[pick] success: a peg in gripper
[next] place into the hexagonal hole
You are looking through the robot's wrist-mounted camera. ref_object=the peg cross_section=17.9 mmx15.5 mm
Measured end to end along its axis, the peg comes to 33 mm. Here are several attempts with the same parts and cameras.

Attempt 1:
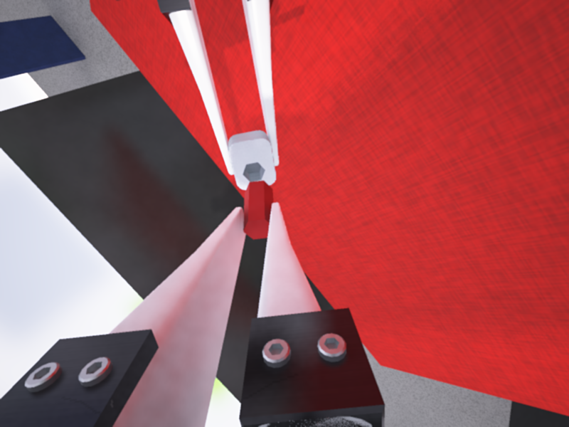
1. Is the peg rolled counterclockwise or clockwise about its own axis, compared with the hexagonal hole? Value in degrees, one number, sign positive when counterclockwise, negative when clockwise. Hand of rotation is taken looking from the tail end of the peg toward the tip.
0
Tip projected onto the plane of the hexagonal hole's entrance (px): (252, 162)
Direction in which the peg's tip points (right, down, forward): [-0.06, -0.72, 0.69]

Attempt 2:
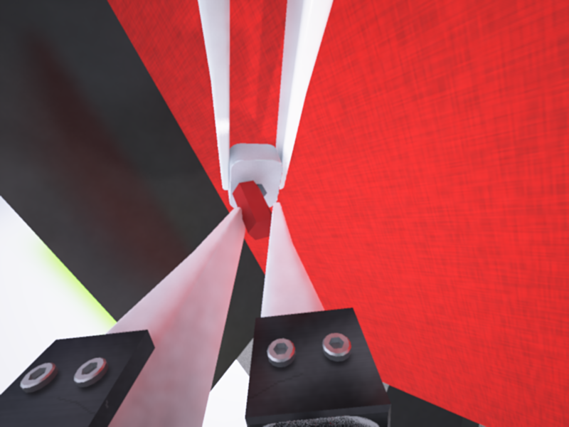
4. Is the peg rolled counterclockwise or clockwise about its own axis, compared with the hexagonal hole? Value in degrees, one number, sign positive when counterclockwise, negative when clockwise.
3
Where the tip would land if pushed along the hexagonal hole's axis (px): (245, 188)
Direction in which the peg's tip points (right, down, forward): [-0.38, -0.71, 0.59]

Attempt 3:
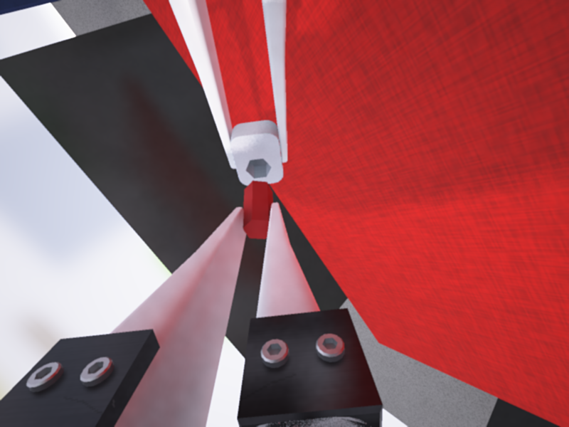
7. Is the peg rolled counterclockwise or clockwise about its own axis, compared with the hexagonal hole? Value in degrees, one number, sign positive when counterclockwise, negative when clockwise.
-16
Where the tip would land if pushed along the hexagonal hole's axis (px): (258, 168)
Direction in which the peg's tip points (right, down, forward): [-0.06, -0.73, 0.69]

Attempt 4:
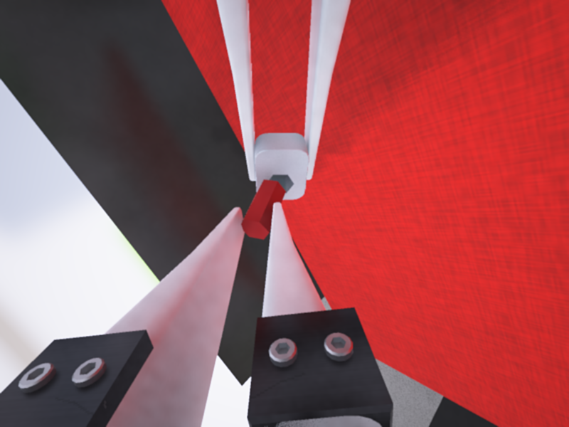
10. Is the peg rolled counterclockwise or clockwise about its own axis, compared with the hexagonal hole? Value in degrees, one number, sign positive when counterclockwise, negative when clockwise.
8
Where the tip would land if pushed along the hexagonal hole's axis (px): (272, 184)
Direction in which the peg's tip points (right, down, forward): [0.29, -0.74, 0.61]
